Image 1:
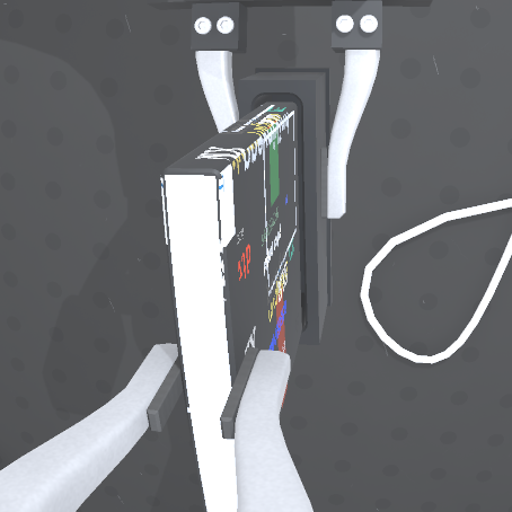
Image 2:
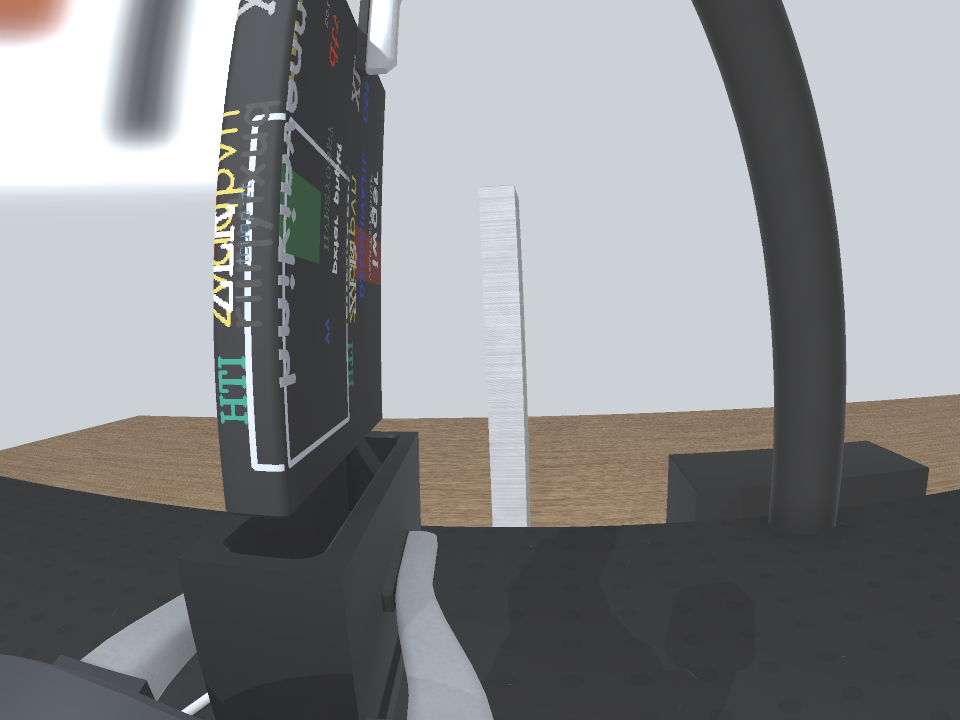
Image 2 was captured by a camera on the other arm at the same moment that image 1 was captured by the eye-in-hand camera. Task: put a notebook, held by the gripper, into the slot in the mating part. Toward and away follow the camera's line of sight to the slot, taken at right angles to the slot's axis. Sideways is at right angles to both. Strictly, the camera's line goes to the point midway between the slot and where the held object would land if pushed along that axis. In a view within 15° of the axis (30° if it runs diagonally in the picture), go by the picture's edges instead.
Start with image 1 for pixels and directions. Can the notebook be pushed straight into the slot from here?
Yes. It's lined up and straight, so guide it straight in.

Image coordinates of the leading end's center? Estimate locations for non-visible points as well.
(282, 223)

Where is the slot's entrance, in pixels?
(279, 220)

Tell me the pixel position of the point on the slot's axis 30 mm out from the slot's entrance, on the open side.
(263, 252)

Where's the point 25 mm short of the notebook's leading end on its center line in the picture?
(269, 250)

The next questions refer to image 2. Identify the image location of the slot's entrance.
(337, 475)

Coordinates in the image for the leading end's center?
(326, 453)

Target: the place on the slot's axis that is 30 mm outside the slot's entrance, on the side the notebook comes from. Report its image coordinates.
(332, 332)

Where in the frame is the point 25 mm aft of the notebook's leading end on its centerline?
(322, 333)

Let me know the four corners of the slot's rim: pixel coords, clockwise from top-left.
(219, 549), (347, 434), (400, 435), (316, 558)

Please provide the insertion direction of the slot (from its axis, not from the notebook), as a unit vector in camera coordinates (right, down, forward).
[0.00, 1.00, 0.08]

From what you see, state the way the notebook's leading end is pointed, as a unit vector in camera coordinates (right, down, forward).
[0.00, 1.00, 0.08]

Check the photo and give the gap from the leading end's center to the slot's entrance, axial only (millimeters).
4.9

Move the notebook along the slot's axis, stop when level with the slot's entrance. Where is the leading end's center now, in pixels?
(328, 475)

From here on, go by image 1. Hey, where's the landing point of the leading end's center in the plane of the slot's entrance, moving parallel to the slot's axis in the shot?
(285, 218)
